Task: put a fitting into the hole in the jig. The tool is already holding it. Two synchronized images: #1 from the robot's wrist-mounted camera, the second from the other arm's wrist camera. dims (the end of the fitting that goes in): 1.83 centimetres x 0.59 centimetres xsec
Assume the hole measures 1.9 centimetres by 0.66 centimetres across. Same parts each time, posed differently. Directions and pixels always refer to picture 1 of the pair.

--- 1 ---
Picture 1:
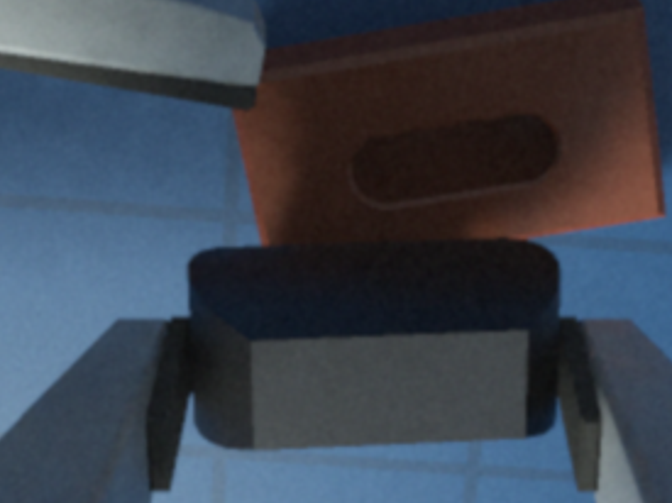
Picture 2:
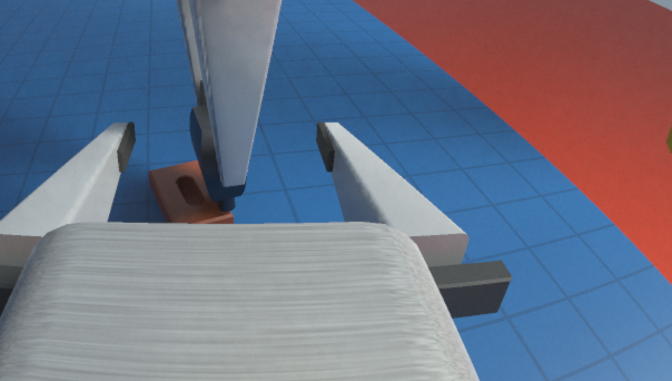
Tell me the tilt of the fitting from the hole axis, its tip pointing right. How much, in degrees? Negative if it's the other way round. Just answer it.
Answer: -6
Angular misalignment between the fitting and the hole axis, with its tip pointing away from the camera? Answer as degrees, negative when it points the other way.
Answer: +5
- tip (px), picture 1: (353, 270)
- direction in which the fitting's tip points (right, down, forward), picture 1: [-0.10, -0.33, 0.94]

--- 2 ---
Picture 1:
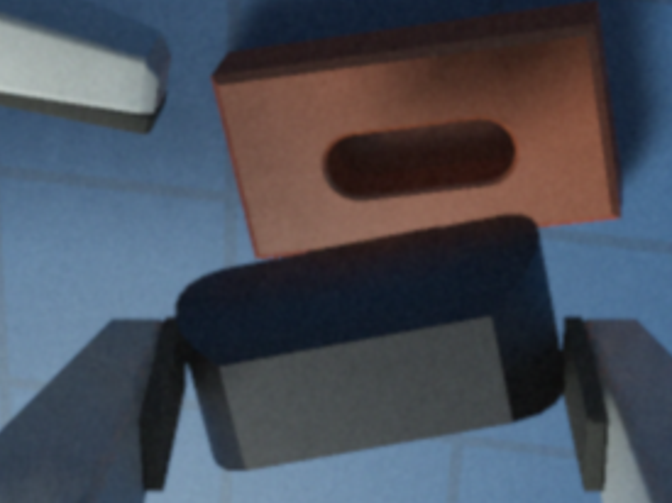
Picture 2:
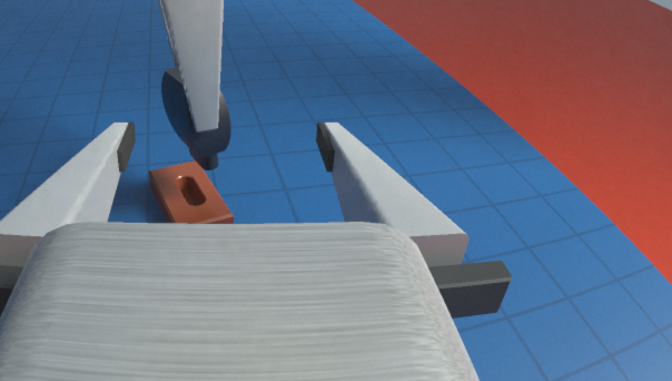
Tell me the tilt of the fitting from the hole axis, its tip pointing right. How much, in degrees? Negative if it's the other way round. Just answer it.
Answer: -4
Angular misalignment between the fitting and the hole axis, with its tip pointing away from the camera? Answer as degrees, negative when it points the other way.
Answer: +9
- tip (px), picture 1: (379, 265)
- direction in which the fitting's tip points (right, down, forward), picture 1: [0.04, -0.36, 0.93]

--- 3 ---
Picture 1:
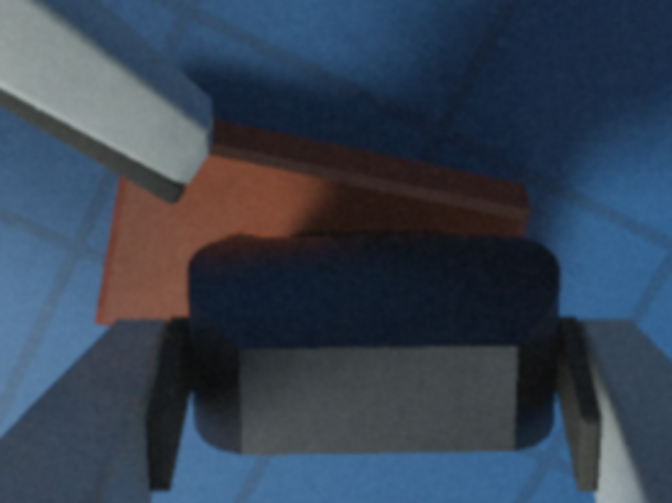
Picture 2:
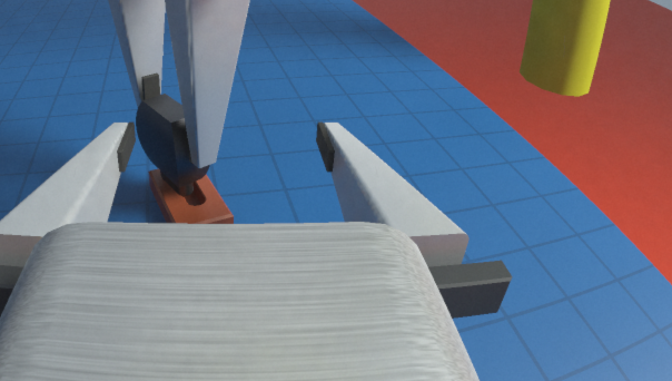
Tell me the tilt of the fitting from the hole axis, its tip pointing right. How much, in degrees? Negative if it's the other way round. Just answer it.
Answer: -1
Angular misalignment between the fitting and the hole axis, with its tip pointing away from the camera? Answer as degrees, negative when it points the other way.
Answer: +1
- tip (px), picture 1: (368, 259)
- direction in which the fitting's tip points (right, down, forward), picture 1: [-0.03, -0.39, 0.92]

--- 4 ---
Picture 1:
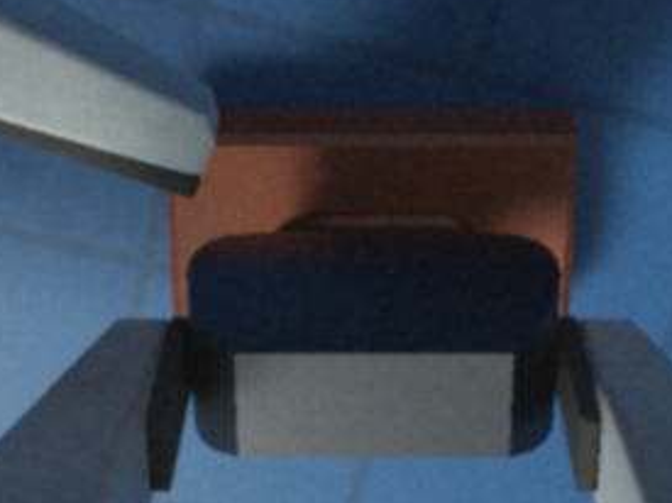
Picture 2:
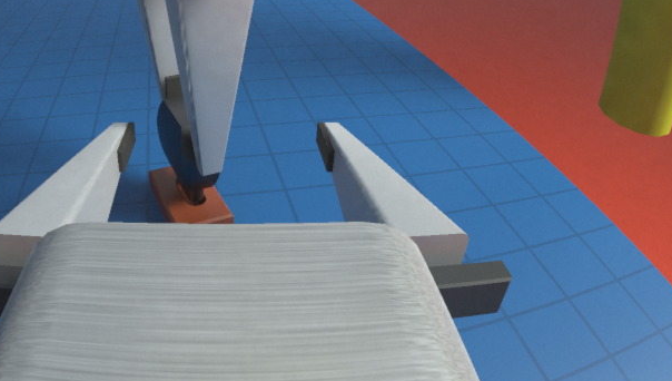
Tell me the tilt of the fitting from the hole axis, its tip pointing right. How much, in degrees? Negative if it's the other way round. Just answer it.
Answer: 0
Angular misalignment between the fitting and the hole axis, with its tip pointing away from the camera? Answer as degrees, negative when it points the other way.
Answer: 0
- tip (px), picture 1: (373, 253)
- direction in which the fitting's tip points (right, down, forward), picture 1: [0.00, -0.42, 0.91]

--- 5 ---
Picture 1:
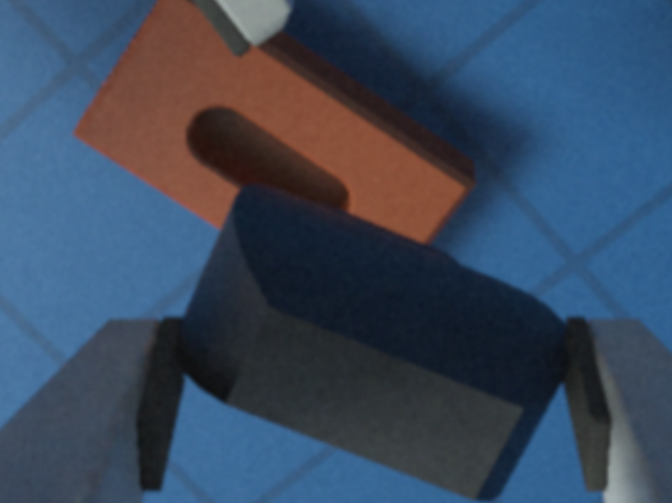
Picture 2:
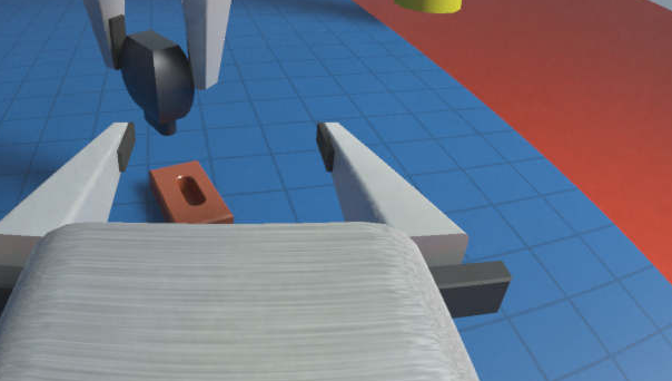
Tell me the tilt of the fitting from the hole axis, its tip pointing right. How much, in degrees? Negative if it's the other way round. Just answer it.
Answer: -1
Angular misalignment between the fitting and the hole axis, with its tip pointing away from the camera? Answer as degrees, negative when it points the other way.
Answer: 0
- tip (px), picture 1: (374, 253)
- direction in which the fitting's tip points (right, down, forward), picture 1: [0.00, -0.42, 0.91]
